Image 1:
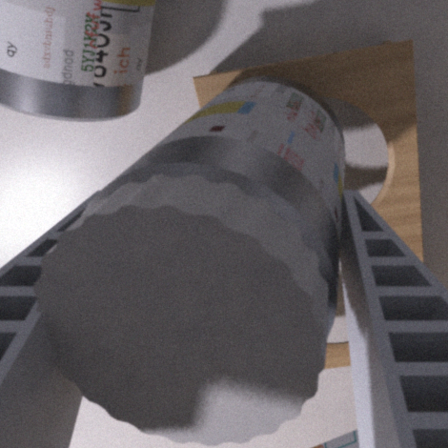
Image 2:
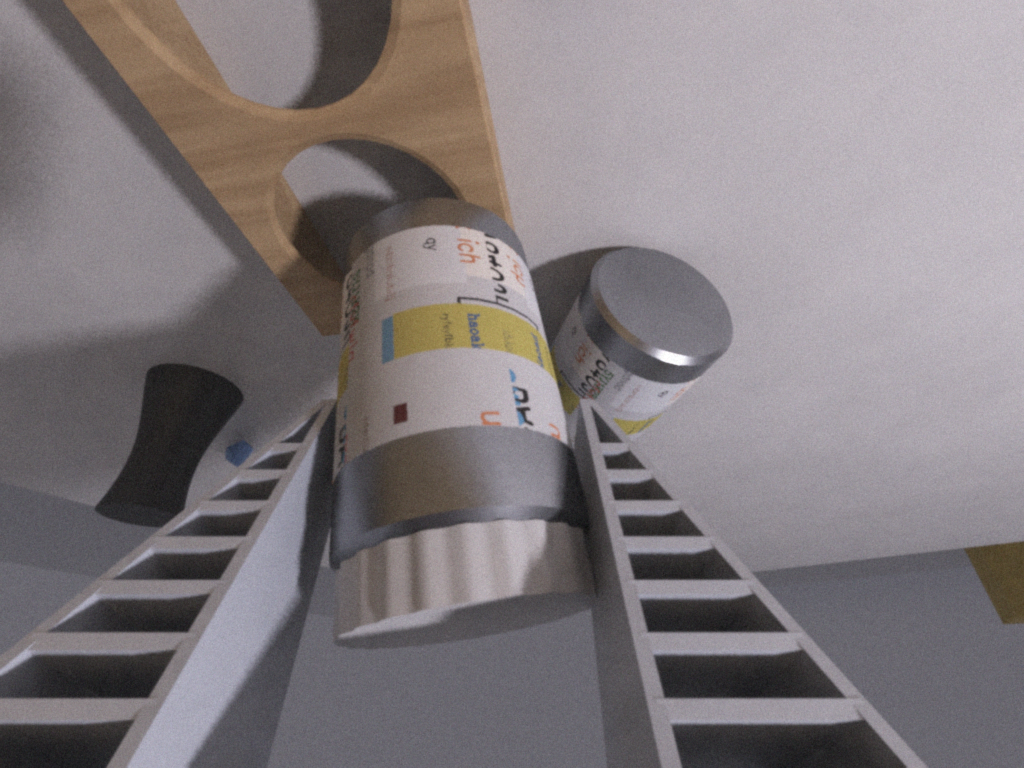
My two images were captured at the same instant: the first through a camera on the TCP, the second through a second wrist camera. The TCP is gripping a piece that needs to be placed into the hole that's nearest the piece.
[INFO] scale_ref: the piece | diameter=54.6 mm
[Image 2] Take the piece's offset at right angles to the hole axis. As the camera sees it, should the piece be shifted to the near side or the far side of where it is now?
the near side

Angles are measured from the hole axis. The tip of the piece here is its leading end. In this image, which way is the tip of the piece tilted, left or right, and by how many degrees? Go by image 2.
Left, 9 degrees

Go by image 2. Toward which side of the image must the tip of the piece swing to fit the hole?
Right
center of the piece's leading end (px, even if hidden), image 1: [271, 148]
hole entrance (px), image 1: [317, 167]
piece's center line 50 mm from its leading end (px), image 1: [240, 209]
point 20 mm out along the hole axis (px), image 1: [321, 190]
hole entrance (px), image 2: [375, 233]
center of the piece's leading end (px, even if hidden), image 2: [438, 271]
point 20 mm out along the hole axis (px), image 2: [363, 280]
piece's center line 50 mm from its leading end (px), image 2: [451, 409]
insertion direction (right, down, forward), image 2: [0.00, -0.83, 0.56]
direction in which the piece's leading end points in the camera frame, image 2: [-0.15, -0.83, 0.54]
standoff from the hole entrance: 5 mm
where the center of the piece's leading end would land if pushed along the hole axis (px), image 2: [439, 259]
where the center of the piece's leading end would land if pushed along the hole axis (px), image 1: [271, 143]

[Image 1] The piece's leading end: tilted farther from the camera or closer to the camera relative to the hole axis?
farther
